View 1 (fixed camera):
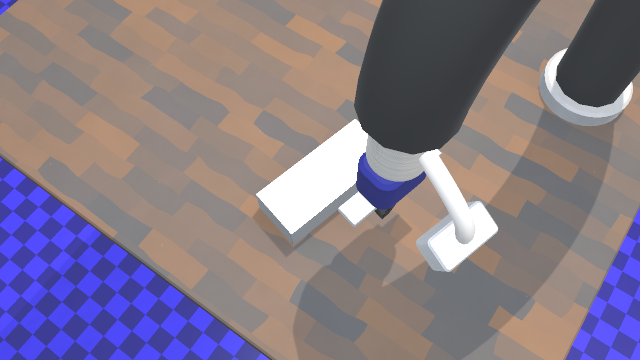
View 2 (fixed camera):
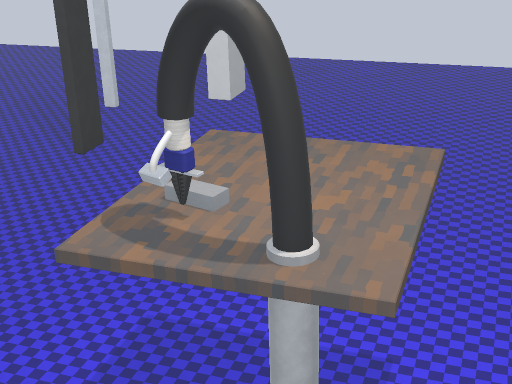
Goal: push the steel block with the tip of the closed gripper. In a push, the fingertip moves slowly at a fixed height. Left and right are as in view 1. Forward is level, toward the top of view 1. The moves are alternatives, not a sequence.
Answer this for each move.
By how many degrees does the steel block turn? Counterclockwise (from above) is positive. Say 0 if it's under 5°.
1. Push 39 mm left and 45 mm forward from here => 17
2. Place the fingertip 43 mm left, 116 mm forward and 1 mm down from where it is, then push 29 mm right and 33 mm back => -14
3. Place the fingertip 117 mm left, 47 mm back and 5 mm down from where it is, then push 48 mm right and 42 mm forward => 7
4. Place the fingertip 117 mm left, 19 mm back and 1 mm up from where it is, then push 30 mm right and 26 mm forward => 0
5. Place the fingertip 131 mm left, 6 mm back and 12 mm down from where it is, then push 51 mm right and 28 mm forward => 0
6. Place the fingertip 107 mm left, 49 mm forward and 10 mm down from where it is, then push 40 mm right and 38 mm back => 30
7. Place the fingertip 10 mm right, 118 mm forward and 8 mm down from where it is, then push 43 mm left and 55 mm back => 0
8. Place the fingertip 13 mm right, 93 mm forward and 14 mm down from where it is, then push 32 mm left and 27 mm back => 0
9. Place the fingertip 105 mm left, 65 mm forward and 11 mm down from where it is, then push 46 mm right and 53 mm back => 32
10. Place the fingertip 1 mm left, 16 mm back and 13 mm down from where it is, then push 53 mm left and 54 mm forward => 0
